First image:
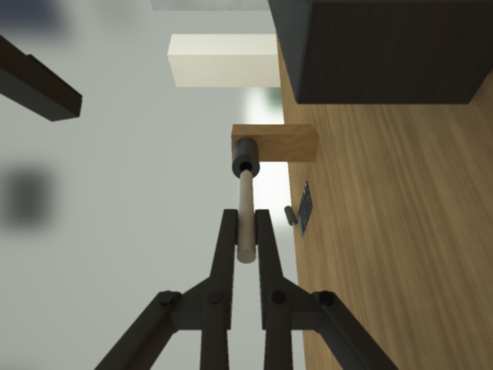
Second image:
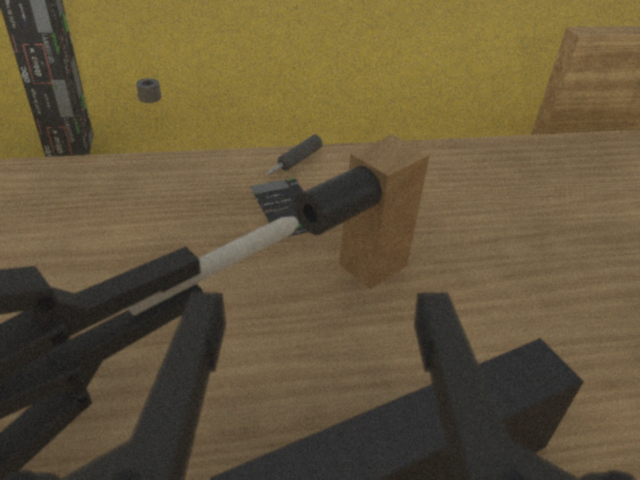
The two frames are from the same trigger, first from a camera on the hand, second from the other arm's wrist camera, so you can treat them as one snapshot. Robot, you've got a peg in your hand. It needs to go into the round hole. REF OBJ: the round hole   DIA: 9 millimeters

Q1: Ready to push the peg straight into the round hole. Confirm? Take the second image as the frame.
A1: Yes. It's lined up and straight, so push it straight in.
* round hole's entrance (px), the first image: [246, 167]
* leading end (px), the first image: [246, 173]
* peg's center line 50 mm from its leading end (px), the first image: [246, 218]
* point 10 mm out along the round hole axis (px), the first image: [246, 174]
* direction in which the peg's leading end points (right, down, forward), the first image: [0.00, -0.50, 0.87]
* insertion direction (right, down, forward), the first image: [0.00, -0.50, 0.87]
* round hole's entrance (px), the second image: [309, 214]
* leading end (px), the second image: [294, 221]
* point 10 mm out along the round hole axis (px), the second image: [291, 223]
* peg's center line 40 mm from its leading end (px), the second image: [215, 261]
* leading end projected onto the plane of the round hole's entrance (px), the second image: [309, 214]
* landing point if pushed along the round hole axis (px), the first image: [246, 167]
